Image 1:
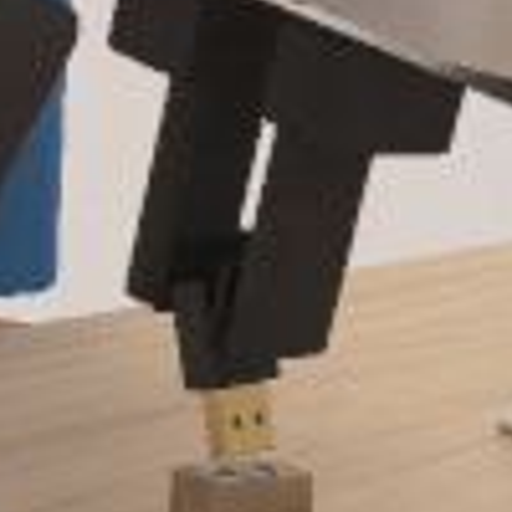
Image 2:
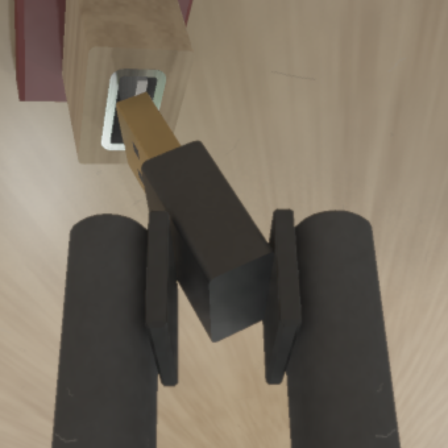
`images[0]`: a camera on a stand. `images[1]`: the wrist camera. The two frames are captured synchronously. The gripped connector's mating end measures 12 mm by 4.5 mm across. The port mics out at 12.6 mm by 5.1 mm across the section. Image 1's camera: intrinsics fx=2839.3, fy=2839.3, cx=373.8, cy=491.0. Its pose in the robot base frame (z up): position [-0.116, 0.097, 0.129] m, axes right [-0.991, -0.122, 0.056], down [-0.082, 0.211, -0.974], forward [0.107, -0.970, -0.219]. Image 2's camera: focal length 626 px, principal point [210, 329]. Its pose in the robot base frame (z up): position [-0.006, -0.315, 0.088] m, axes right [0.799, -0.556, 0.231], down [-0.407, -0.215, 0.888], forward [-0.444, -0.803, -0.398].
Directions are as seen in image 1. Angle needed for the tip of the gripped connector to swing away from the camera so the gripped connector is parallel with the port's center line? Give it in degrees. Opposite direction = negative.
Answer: 8
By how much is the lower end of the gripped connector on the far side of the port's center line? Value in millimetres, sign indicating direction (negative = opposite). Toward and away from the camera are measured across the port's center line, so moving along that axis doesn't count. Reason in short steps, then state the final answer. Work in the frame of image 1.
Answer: Image 1: tip at [243, 454], port at [242, 471]
Image 2: tip at [136, 129], port at [132, 112]
Let g be the gap along the axis, d the offset away from image 1's camera, and s the offset to the right in image 1
s ≈ 0.0 mm
In image 1 it looks 3.0 mm out along the axis: 0.98 g + 0.21 d = 3.0
In image 2 it looks 0.0 mm across the axis (right is positive): 0.65 d - 0.76 s = 0.0
Solving: g = 3.1 mm, d = 0.0 mm
Answer: 0.0
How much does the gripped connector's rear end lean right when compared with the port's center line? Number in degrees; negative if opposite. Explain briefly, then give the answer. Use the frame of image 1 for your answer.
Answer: Tip at [243, 454]
30 mm back along its center line: [218, 280]
If it were straight, that would be at [251, 280]
The difference has a component of 33.8 px left
At about 5.9 px/mm, that's 33.8 / 5.9 = 5.7 mm
Its rear end leans asin(5.7 / 30) = 11° that way, so its tip points right
Answer: -11
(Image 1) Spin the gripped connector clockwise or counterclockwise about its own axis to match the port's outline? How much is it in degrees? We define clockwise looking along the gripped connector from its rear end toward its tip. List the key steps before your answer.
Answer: Across its tip, its midline runs from [234, 455] to [252, 453]
Matched to the port, that would run from [236, 454] to [250, 454]
So it's rolled about 15° counterclockwise
Answer: clockwise, 15 degrees
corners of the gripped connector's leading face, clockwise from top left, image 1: [209, 460], [258, 450], [276, 448], [228, 458]
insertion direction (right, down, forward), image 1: [-0.06, 0.97, 0.22]
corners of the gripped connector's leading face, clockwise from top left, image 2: [114, 101], [146, 89], [155, 153], [127, 164]
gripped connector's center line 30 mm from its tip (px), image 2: [240, 300]
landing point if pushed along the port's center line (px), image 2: [132, 112]
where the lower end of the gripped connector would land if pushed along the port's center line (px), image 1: [242, 471]
